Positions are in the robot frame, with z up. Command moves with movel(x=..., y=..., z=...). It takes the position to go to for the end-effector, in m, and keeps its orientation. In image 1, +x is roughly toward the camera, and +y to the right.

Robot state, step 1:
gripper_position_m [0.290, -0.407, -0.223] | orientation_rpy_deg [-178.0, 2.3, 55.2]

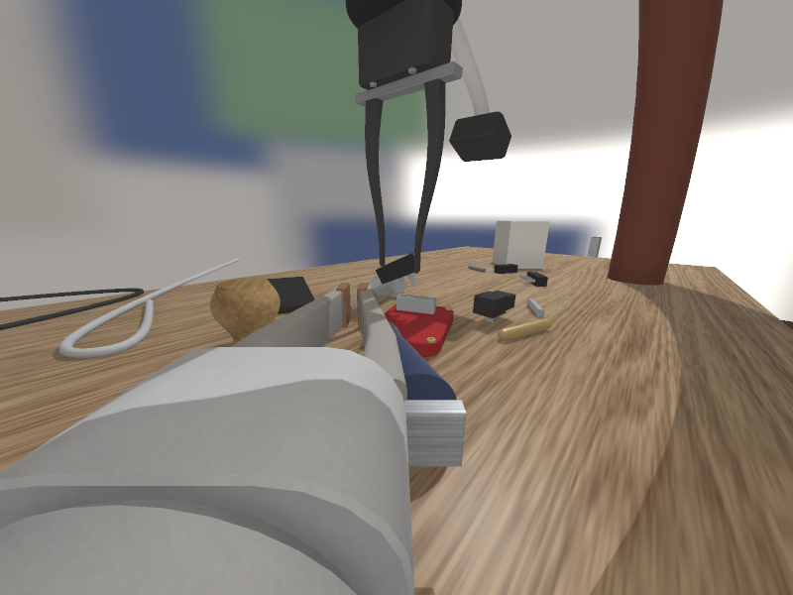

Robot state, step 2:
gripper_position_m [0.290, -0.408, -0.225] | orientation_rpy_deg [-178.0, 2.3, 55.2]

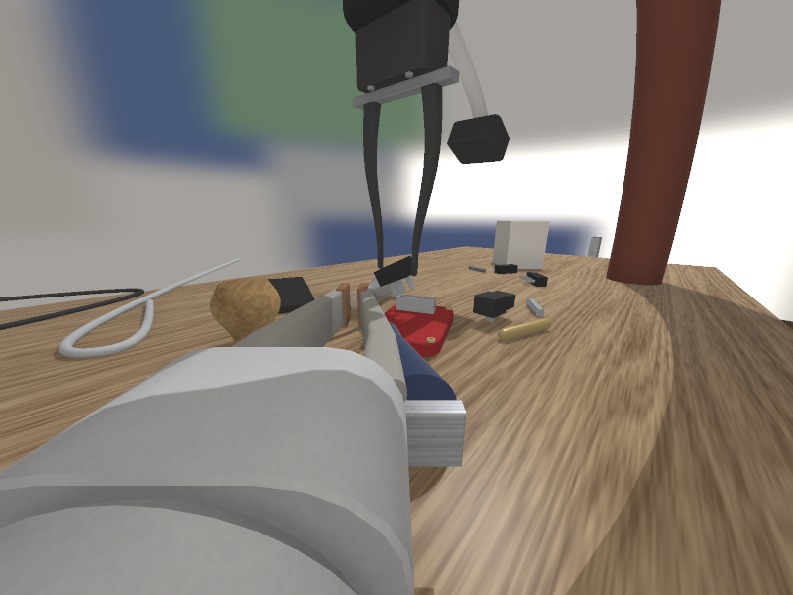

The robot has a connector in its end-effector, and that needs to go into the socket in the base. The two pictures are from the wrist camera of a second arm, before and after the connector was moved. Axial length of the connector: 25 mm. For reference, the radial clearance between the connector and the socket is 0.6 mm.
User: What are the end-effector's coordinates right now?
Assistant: [0.290, -0.408, -0.225]
